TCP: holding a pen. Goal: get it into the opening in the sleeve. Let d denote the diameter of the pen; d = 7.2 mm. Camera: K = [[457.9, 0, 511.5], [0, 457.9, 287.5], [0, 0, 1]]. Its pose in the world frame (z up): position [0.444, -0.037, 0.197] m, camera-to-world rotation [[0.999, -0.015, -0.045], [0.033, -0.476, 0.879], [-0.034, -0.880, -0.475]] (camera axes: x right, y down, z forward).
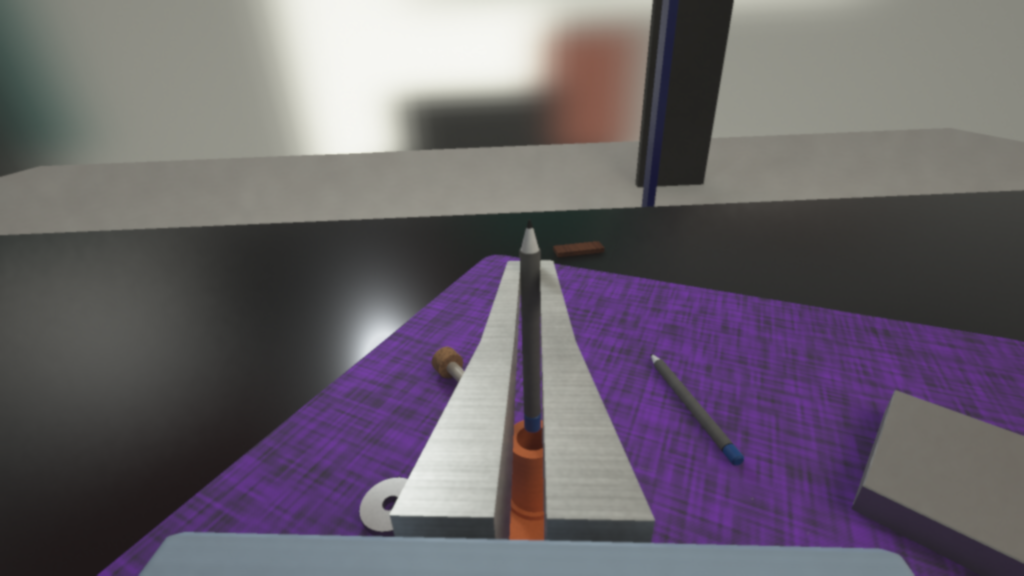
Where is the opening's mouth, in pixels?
(532, 437)
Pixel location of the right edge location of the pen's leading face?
(538, 428)
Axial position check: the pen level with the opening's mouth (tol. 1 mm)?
no
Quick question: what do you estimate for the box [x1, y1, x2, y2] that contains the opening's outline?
[516, 425, 549, 450]
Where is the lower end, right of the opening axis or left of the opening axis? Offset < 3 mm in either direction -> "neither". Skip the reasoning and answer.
neither
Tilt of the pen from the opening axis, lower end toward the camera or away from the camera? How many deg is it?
away, 0.1°
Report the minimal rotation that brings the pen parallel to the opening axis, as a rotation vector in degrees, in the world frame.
[0, 0, 0]
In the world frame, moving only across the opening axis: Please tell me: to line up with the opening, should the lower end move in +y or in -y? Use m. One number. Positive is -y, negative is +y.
0.0024
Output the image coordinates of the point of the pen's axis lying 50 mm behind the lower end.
(531, 332)
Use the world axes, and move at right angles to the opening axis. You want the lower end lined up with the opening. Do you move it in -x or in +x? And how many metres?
0.0000 m
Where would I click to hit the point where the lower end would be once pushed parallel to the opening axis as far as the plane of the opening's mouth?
(532, 433)
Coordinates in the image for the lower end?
(532, 428)
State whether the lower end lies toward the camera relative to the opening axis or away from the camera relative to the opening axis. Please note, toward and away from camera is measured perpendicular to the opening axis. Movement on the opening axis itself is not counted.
away
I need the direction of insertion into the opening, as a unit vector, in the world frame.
[0.00, 0.00, -1.00]
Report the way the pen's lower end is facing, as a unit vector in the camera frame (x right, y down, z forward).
[0.03, 0.88, 0.48]
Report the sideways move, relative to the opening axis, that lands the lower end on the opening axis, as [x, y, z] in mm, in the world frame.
[0.0, -2.4, 0.0]
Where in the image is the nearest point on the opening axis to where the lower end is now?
(532, 432)
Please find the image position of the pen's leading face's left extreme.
(526, 428)
